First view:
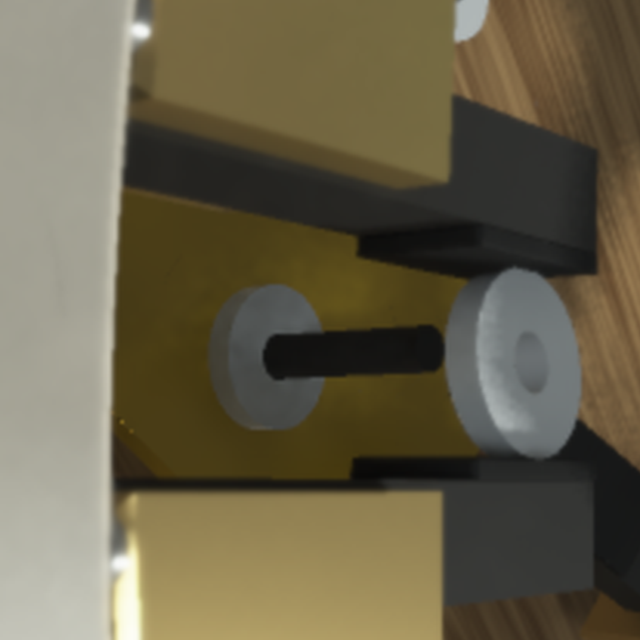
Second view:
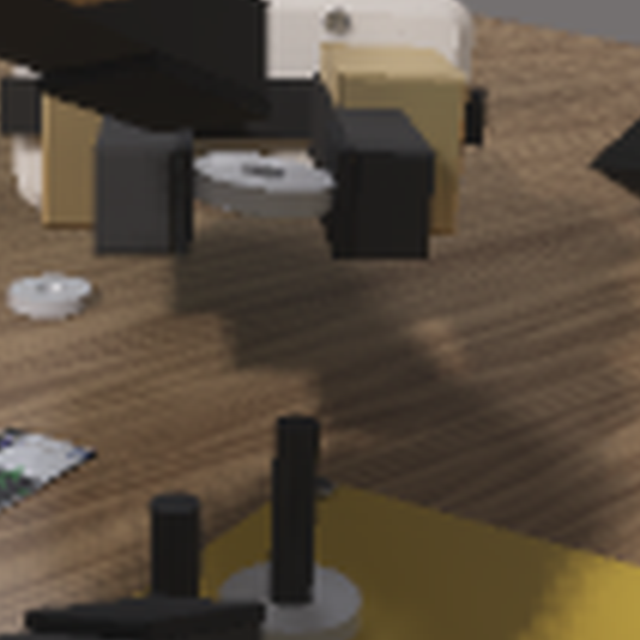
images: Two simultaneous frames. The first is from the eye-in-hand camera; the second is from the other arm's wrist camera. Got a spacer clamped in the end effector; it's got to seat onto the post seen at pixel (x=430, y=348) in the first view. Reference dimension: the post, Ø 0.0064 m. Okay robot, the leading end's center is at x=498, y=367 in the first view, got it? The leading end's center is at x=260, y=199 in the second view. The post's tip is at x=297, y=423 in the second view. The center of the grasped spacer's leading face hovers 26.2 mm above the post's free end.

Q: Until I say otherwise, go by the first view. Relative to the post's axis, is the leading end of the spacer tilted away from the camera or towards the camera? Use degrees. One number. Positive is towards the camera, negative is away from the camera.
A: 1

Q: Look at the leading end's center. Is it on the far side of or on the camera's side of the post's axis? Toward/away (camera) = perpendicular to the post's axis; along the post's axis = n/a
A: Camera's side

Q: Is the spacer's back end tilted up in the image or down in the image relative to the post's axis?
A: Up

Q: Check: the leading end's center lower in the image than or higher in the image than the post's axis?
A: Lower

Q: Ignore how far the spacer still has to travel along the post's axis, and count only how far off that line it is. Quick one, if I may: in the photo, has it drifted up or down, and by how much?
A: Down, 2.6 mm
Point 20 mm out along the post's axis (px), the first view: x=558, y=342
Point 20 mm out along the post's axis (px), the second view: x=303, y=286
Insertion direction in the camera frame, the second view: [-0.07, 0.91, 0.40]
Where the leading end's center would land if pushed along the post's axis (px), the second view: x=254, y=365
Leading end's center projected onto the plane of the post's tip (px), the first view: x=319, y=375

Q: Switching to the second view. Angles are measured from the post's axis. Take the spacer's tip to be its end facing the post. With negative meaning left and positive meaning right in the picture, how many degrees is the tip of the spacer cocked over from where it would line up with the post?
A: -5°
